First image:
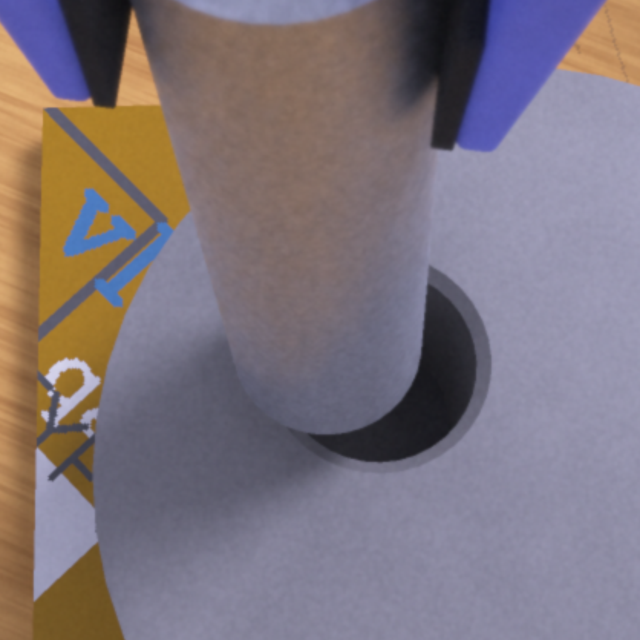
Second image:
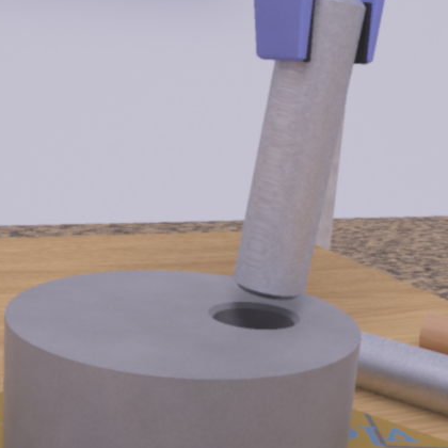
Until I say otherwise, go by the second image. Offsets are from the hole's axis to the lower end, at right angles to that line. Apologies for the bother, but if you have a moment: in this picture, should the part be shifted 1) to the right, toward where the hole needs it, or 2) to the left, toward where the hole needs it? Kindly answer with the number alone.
2
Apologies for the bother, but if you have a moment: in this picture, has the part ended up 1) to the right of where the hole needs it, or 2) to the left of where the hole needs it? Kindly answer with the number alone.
1
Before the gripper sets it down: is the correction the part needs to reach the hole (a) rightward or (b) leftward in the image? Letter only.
b
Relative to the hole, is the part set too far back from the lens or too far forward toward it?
Too far back from the lens, 5.3 mm.
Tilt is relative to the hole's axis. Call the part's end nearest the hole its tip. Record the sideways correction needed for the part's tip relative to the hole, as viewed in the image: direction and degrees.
Right, 6°
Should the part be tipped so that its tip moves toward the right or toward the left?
Its tip should move toward the right.
